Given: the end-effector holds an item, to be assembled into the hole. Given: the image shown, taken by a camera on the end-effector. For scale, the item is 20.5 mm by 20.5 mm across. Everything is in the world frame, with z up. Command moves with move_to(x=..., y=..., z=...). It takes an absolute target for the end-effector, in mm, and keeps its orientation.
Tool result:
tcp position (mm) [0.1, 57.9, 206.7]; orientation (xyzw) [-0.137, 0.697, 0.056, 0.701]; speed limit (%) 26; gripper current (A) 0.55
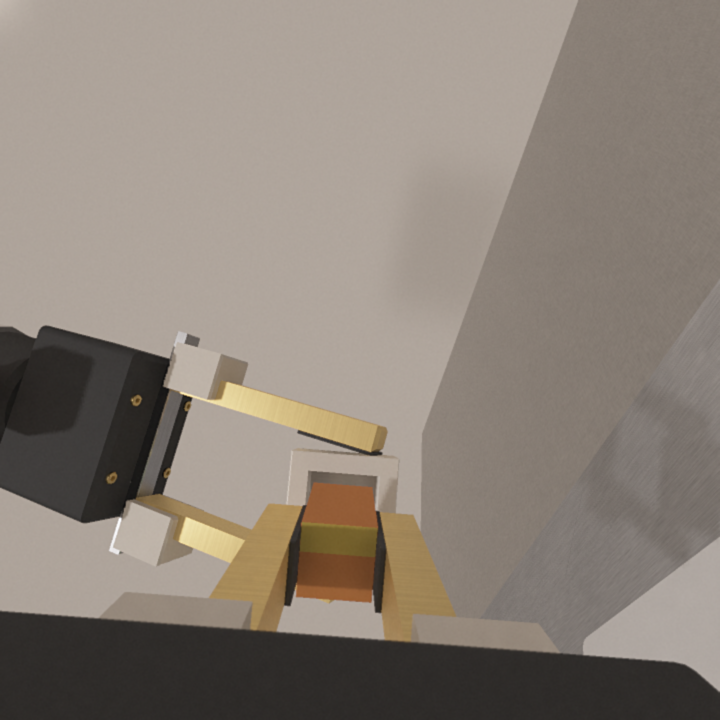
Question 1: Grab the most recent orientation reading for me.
[-0.137, 0.697, 0.056, 0.701]
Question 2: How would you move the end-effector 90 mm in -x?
move_to(x=-89.9, y=57.9, z=206.7)
